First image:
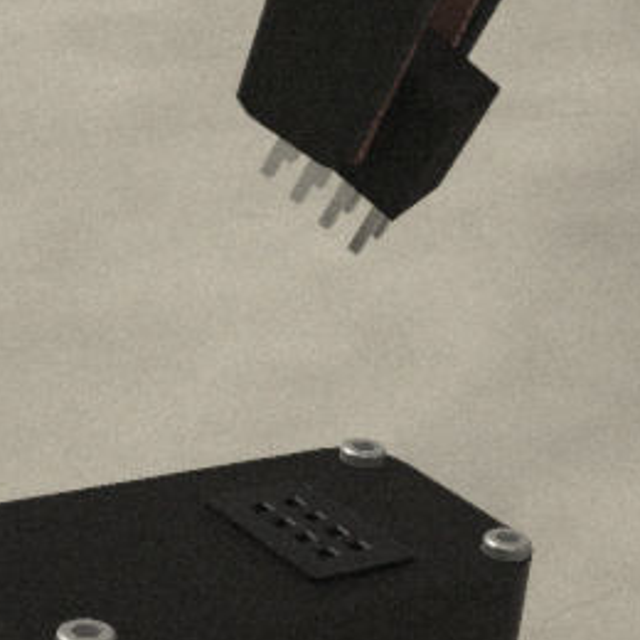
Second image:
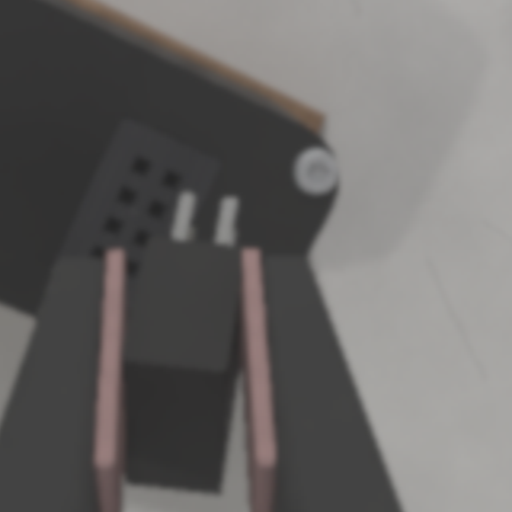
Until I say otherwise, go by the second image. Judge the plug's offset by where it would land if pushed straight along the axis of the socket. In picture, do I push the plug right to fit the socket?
No

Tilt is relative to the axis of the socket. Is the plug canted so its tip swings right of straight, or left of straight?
Right

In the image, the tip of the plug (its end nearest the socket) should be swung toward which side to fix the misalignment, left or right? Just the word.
left

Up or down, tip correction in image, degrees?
Down 27°

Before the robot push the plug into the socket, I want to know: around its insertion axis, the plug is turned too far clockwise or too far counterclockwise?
Too far counterclockwise

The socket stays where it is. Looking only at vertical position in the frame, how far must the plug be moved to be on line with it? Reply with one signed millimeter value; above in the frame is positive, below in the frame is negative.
-6.1 mm
